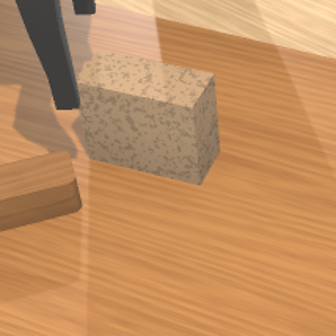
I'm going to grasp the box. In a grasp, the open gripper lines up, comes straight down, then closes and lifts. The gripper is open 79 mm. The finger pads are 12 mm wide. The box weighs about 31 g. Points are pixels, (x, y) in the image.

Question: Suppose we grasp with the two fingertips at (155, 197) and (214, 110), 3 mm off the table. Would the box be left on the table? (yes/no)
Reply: no
